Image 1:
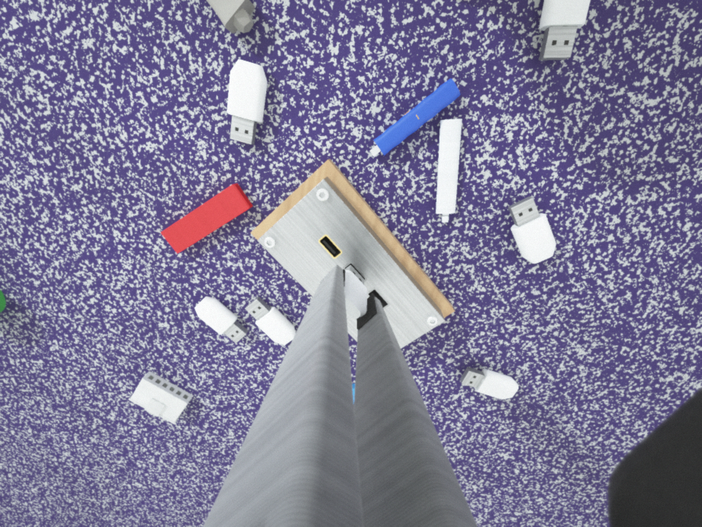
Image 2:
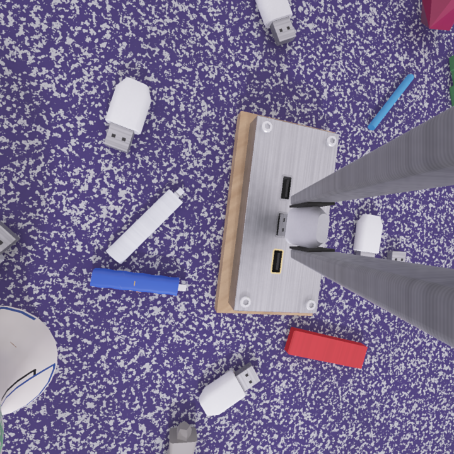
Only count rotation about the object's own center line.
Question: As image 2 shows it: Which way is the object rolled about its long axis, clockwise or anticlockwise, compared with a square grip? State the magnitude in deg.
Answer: clockwise, 6 deg
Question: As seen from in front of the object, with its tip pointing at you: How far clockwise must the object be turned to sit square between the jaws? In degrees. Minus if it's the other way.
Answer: +6
